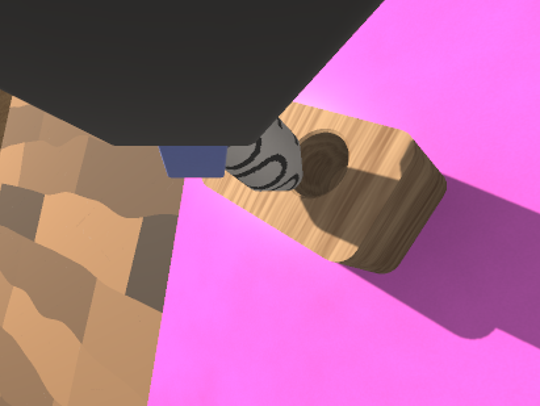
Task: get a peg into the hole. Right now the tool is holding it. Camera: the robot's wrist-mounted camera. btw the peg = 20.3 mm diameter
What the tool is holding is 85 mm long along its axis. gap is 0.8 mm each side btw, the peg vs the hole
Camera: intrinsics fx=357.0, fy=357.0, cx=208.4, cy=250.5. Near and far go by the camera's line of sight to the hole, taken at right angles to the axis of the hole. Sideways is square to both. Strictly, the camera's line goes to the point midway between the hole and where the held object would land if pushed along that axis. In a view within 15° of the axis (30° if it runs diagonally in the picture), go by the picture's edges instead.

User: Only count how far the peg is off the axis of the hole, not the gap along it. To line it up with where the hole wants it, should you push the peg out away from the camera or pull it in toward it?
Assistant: Pull in

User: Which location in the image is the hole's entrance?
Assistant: (315, 163)

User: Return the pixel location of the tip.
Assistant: (289, 178)

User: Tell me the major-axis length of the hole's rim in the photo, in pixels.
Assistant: 70 px

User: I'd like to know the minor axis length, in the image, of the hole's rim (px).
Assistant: 54 px

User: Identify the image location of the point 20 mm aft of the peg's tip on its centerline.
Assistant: (255, 147)

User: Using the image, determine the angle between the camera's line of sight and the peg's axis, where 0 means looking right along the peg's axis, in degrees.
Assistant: 42 degrees

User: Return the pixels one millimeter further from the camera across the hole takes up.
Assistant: 2.5

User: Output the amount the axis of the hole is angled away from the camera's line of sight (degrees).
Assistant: 35 degrees

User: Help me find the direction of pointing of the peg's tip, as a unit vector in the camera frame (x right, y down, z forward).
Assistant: [0.66, 0.30, 0.69]

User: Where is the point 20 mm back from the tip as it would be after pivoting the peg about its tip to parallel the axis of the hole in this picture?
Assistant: (252, 158)

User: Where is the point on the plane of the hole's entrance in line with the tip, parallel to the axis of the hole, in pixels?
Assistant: (299, 183)

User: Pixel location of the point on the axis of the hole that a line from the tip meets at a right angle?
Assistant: (305, 157)
